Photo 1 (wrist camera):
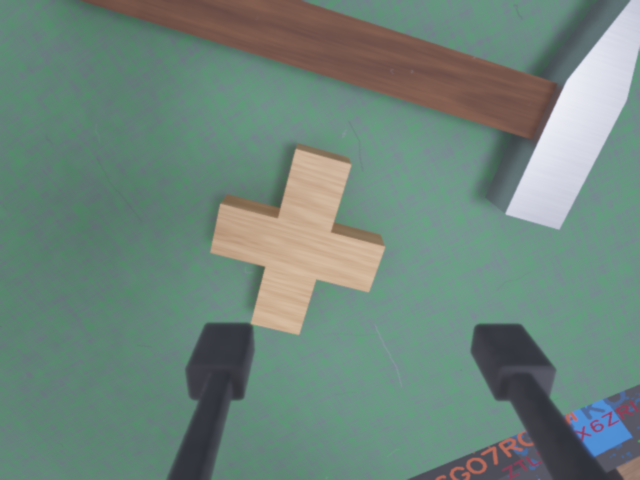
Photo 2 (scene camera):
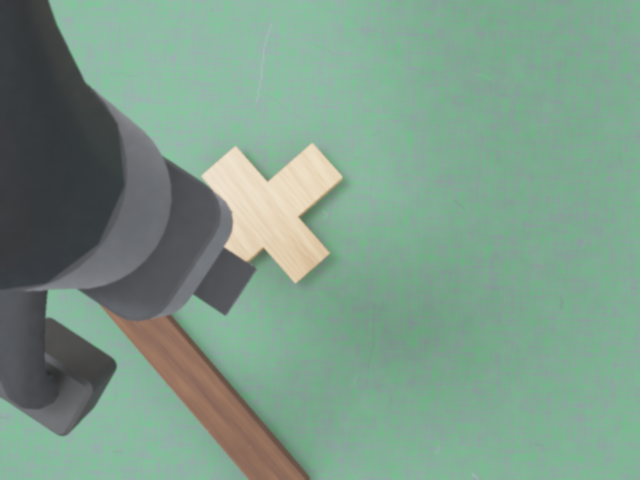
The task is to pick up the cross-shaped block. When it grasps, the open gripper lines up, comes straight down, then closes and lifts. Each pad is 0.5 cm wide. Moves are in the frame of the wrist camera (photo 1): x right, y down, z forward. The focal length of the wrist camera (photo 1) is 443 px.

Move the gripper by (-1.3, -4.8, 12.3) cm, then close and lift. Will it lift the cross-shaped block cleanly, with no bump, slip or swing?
Yes
